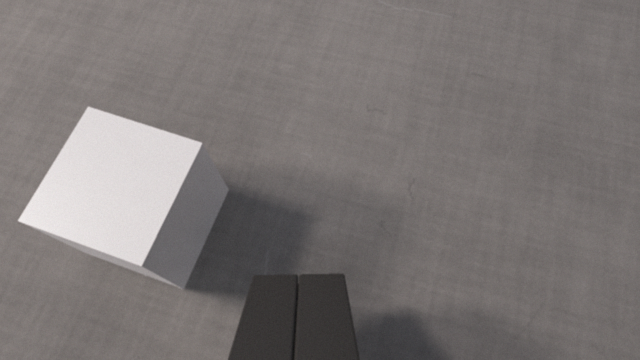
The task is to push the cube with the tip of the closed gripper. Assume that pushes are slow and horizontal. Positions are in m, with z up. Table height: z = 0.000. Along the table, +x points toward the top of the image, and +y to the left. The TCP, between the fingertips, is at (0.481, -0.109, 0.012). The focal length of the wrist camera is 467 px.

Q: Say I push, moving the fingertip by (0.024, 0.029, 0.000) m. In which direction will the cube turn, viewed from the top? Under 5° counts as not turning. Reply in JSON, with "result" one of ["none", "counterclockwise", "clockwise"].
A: {"result": "counterclockwise"}

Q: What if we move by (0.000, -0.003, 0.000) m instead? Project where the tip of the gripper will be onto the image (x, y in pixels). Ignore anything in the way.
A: (315, 305)
